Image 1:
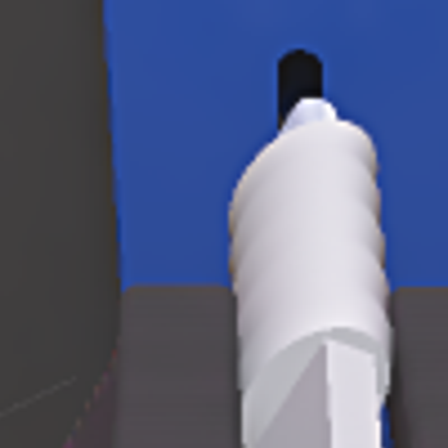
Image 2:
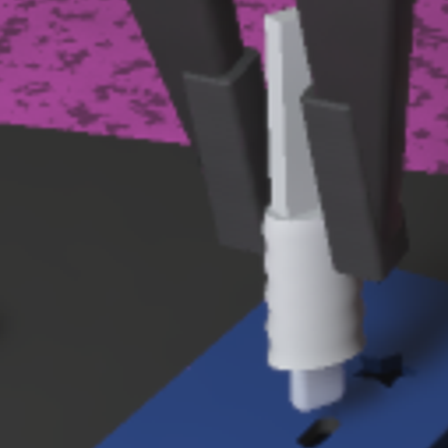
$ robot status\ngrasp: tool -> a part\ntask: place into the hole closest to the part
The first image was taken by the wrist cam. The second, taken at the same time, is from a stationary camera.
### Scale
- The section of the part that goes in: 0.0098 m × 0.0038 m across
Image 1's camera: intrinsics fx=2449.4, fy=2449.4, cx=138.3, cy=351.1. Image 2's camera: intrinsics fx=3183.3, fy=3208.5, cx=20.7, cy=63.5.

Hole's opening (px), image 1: (300, 97)
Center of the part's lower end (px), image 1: (298, 134)
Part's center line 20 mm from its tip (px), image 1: (306, 279)
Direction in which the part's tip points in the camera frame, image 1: [0.02, -0.66, 0.75]
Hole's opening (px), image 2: (318, 432)
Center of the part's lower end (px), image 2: (318, 401)
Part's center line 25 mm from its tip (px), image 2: (314, 260)
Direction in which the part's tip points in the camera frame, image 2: [0.06, 0.93, 0.37]
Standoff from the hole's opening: 5.9 mm
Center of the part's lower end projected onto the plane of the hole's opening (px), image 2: (318, 432)
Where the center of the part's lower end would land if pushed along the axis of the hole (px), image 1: (300, 97)

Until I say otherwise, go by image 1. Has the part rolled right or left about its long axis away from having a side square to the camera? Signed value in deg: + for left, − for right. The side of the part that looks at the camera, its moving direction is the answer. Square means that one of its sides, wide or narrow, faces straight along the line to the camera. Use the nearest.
-29

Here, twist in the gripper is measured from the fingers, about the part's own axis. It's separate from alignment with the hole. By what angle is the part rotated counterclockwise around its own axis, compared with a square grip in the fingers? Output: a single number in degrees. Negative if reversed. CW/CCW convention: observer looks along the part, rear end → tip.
-24

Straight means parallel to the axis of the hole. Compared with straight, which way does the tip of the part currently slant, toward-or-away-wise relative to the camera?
Toward the camera

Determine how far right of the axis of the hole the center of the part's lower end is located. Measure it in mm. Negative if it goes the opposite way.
0.0

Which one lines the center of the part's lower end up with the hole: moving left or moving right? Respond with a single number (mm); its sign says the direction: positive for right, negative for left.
0.0

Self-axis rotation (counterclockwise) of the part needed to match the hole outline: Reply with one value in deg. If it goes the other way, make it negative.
26

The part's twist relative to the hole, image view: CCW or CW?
CW

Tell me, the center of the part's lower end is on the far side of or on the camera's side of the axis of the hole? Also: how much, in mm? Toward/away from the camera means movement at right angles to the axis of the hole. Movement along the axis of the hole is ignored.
0.0 mm

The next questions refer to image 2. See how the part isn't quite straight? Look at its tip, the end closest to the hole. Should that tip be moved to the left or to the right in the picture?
Left
